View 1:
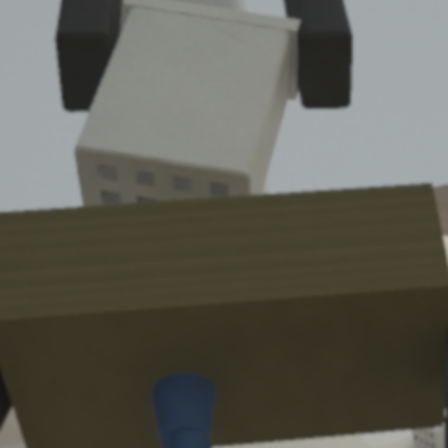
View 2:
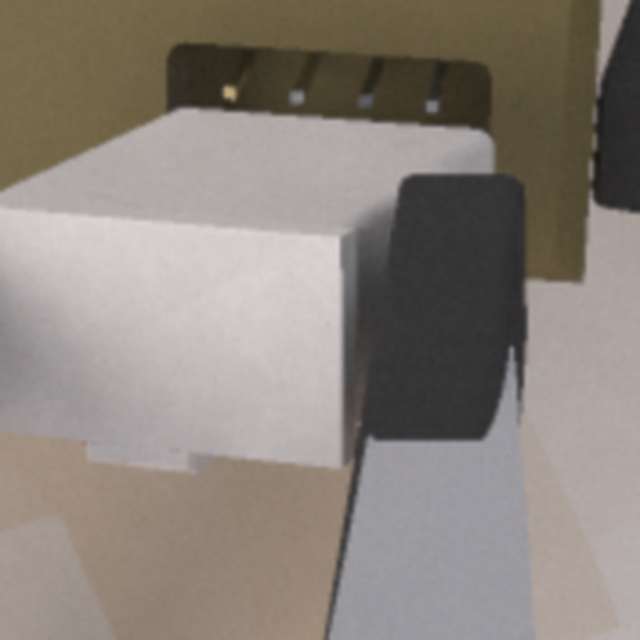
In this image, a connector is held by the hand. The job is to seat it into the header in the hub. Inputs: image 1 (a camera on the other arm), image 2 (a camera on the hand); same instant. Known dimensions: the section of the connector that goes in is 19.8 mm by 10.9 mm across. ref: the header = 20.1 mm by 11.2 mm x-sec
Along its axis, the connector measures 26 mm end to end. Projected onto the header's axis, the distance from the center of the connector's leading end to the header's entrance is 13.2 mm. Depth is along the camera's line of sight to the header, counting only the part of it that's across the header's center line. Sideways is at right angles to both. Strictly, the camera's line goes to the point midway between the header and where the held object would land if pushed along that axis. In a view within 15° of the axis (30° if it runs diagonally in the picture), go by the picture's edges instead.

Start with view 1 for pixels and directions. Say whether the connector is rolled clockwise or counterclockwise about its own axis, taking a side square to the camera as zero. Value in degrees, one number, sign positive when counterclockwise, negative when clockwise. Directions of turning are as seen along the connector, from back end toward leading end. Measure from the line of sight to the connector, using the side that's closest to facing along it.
-16
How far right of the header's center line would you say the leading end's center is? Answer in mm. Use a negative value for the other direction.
-1.7
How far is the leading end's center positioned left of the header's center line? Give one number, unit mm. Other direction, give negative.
1.7
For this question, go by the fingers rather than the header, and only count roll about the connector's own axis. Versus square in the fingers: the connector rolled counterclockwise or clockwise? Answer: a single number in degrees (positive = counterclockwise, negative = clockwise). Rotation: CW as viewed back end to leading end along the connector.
-1
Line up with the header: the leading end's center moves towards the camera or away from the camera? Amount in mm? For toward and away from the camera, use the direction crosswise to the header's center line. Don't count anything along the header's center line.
Towards, 0.3 mm
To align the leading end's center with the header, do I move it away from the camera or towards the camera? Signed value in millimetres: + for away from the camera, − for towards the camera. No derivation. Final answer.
-0.3
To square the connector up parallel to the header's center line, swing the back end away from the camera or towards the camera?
Away
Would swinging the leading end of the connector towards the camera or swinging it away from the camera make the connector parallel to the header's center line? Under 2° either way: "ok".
Towards
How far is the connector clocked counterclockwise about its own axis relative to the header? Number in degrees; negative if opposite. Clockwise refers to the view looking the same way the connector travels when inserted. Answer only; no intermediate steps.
3
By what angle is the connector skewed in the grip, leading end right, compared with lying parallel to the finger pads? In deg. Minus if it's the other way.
-15
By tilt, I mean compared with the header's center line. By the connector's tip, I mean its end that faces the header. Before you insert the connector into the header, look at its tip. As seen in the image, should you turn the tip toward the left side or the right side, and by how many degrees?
The right side, 14 degrees
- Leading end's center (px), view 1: [164, 194]
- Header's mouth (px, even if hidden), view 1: [181, 275]
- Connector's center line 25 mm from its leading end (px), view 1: [212, 50]
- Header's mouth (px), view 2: [327, 138]
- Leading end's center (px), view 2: [331, 210]
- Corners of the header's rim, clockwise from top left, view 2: [166, 41], [493, 62], [484, 234], [164, 213]
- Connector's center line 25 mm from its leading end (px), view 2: [146, 326]
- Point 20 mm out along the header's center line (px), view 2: [286, 245]
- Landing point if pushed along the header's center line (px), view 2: [354, 143]
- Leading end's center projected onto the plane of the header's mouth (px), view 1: [165, 277]
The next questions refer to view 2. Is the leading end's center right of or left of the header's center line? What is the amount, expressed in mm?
Right, 1.7 mm
